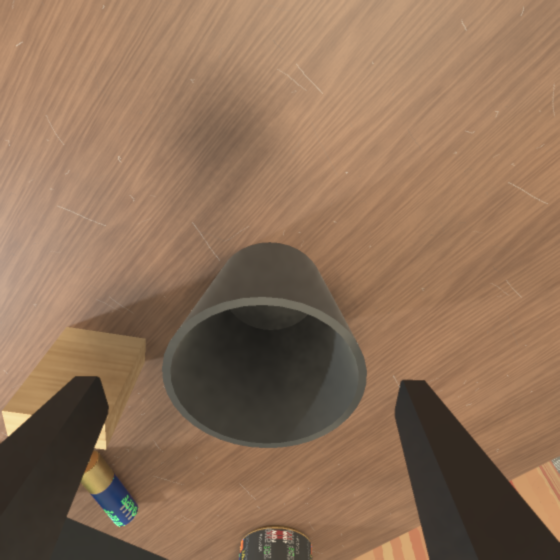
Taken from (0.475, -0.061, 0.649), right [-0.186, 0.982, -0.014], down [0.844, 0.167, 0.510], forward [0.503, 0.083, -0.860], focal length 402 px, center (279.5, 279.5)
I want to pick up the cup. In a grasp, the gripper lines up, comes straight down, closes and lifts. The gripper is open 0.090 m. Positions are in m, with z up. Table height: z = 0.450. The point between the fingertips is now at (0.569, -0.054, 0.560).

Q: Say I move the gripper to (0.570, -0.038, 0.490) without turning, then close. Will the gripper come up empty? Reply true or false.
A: true

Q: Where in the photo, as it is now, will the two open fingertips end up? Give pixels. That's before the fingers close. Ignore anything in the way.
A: (198, 284) and (393, 286)
